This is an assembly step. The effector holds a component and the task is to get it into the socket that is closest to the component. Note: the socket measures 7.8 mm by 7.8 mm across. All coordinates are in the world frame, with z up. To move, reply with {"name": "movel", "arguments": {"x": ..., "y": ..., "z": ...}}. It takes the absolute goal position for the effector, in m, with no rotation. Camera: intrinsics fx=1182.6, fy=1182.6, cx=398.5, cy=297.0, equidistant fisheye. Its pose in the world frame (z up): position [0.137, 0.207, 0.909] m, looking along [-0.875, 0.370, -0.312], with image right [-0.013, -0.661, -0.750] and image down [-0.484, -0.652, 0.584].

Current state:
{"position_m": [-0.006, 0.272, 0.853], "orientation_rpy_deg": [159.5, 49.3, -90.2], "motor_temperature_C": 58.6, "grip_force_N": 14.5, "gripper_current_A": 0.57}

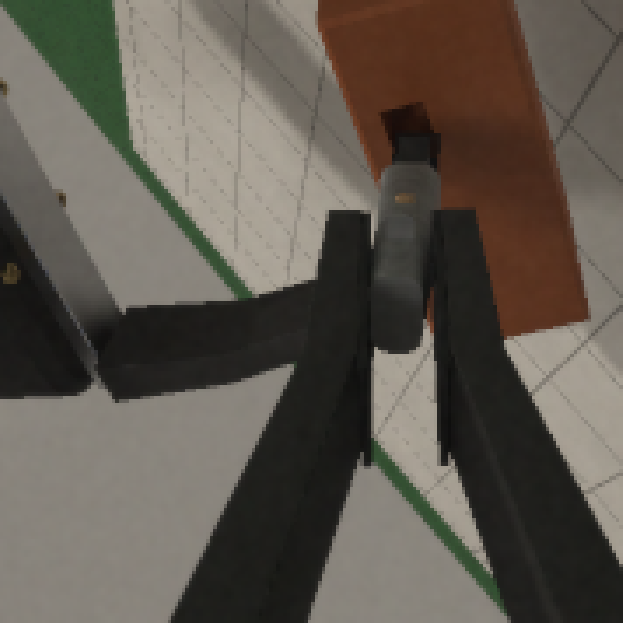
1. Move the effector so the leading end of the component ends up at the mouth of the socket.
{"name": "movel", "arguments": {"x": -0.002, "y": 0.275, "z": 0.852}}

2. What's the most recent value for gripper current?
0.57 A
